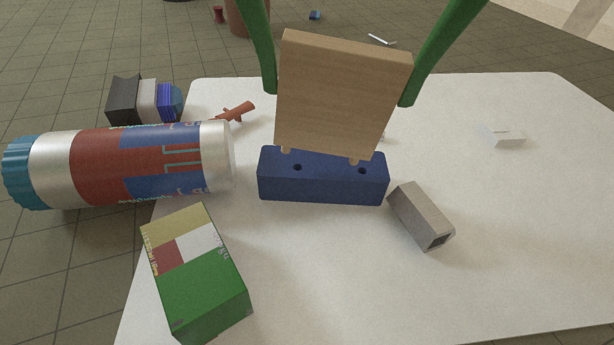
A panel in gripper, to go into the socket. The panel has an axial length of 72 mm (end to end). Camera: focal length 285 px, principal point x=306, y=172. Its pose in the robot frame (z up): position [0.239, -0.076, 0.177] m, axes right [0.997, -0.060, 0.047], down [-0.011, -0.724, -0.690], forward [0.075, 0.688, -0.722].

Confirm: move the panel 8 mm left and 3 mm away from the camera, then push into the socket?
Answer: No. That move goes the wrong way. Swing the panel's upper end 6 degrees left and 3 degrees away from the camera, pivoting on its lower end. Turn it 3 degrees counterclockwise, as seen from its upper end. Shift the panel 8 mm right and 3 mm away from the camera. Then guide it straight in.
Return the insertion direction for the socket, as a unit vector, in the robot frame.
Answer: [0.00, 0.00, -1.00]
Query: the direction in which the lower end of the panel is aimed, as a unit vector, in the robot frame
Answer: [-0.10, 0.08, -0.99]
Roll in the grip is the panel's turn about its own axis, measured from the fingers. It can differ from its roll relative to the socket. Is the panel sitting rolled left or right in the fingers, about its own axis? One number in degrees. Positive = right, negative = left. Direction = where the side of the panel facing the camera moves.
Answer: +1
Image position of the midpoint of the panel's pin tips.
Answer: x=319, y=156
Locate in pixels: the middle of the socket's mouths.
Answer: x=330, y=168
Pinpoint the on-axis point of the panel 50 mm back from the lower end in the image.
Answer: x=337, y=88
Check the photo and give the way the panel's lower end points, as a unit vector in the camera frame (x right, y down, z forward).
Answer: [-0.15, 0.63, 0.76]
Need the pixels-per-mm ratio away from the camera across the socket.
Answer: 1.1
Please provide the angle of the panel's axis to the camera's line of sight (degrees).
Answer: 44 degrees
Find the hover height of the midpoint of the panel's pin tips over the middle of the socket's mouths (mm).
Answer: 12 mm
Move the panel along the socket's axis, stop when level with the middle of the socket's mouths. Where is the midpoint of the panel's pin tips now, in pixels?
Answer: x=318, y=170
